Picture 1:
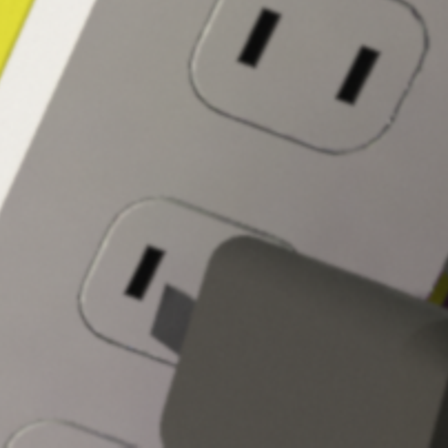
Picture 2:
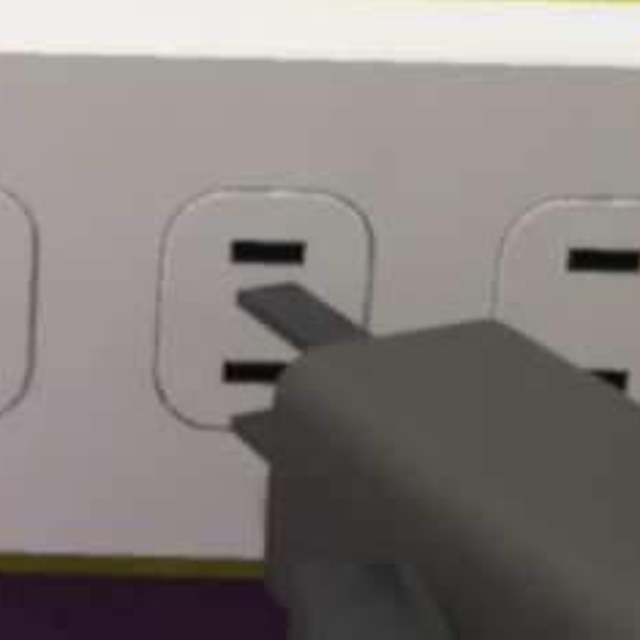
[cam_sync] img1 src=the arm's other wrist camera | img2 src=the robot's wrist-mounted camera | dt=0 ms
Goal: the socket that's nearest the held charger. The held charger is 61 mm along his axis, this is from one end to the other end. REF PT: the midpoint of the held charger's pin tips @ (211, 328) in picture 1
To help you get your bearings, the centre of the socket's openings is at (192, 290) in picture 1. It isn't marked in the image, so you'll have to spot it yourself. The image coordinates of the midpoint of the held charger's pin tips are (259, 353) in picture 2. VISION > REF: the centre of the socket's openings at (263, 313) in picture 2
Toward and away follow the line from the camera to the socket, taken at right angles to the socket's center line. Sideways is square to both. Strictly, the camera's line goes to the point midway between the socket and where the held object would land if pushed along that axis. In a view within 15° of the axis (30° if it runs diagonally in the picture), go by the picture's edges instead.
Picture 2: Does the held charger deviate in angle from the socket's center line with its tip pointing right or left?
Left

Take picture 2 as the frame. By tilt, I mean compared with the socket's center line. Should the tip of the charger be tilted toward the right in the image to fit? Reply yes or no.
yes

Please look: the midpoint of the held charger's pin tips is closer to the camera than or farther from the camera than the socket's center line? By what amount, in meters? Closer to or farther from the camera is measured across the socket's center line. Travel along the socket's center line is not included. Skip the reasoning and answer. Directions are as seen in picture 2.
0.0009 m farther
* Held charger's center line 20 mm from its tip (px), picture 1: (284, 374)
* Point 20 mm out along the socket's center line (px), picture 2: (314, 418)
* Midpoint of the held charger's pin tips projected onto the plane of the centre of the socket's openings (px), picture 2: (248, 329)
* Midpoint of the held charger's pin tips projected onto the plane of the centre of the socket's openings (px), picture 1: (200, 304)

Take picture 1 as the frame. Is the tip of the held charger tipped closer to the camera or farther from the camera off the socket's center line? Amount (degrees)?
15° farther

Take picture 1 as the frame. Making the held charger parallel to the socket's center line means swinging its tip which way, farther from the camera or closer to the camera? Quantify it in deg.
15° closer
